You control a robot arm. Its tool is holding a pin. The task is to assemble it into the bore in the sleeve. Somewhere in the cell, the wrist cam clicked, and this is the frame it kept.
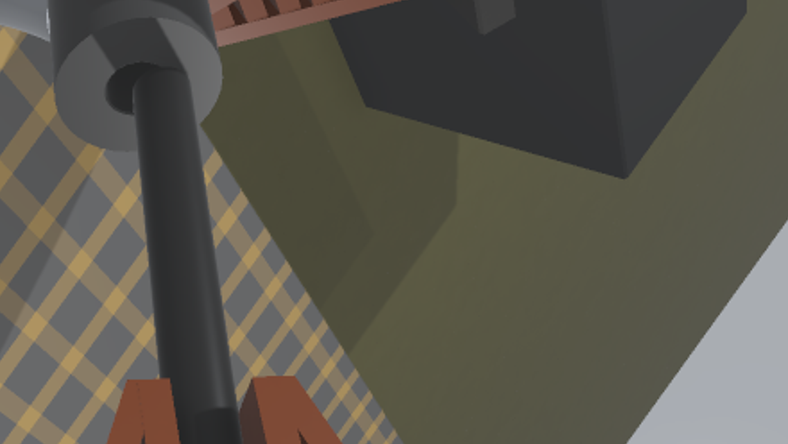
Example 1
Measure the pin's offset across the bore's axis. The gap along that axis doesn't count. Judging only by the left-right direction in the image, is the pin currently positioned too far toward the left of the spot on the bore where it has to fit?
No

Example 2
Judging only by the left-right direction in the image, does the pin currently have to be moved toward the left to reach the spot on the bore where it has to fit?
Yes

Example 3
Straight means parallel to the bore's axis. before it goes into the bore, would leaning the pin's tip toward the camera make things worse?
no

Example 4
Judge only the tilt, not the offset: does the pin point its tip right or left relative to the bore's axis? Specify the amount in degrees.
Right, 1 degree

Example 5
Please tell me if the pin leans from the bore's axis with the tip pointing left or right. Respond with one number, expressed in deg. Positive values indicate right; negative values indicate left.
1
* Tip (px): (161, 91)
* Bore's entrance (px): (137, 89)
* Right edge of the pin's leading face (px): (191, 85)
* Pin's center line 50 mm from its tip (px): (202, 430)
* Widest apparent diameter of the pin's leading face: 60 px
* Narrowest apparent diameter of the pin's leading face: 46 px
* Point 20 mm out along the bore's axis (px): (154, 208)

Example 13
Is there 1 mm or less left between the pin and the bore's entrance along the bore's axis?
Yes
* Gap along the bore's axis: 1 mm
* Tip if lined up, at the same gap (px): (138, 92)
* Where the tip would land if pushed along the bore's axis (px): (161, 88)
